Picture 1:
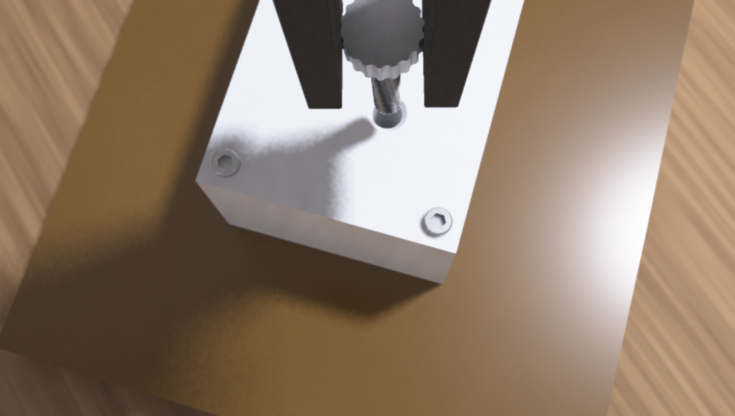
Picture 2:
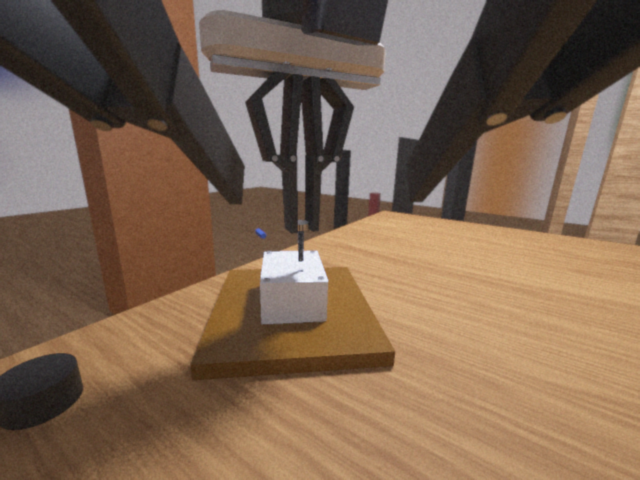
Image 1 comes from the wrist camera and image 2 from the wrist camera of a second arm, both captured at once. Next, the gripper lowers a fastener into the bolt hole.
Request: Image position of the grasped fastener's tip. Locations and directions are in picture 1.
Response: [387, 101]
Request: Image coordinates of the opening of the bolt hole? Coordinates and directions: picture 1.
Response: [387, 112]
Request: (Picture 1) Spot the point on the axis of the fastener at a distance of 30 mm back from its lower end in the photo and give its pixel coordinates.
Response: [383, 47]
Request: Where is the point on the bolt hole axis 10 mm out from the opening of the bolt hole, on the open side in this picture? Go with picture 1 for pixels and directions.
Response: [387, 95]
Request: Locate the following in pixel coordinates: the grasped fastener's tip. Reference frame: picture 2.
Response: [300, 260]
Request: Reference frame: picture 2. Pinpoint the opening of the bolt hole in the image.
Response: [300, 270]
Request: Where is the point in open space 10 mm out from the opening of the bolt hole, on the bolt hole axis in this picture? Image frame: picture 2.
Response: [300, 260]
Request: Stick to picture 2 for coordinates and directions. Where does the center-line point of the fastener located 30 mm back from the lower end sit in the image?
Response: [300, 231]
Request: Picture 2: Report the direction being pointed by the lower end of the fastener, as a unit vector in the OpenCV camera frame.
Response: [-0.02, 0.93, 0.35]
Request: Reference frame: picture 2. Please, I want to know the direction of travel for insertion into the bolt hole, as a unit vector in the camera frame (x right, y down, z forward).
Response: [-0.03, 0.96, 0.29]
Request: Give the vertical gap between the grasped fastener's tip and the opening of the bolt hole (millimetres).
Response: 10.1 mm
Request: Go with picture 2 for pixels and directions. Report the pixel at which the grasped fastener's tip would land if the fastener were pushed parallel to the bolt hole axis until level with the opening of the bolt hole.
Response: [300, 270]
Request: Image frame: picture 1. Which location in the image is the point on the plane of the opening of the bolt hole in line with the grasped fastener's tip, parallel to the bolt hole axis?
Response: [387, 118]
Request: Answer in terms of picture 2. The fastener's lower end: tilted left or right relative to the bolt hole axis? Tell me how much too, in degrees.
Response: 0°
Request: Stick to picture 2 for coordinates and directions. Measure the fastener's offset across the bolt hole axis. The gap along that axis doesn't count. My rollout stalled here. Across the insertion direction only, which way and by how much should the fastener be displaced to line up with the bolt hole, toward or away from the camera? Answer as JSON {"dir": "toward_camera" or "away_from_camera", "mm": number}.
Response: {"dir": "away_from_camera", "mm": 1.3}
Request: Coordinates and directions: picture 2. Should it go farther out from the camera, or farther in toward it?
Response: Farther out from the camera, 1.3 mm.
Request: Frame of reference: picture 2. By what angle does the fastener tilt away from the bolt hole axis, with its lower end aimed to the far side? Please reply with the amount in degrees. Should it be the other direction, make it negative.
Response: 4
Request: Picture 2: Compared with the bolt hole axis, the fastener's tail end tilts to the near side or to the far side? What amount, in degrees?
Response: Near side, 4°
